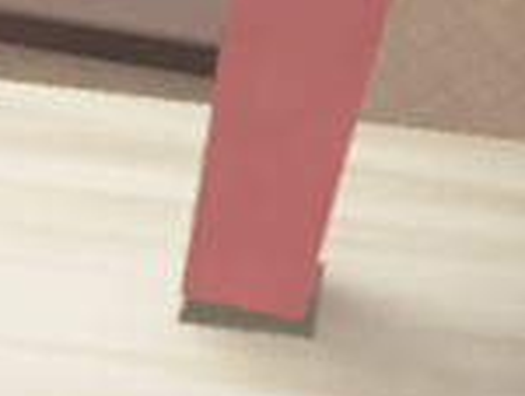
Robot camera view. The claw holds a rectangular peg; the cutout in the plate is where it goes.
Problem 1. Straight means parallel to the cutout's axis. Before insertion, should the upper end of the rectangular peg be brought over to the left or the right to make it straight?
left
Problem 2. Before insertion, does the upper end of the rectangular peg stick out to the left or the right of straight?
right
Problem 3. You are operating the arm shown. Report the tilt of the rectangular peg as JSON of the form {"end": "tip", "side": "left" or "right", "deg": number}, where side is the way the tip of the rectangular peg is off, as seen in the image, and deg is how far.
{"end": "tip", "side": "left", "deg": 8}
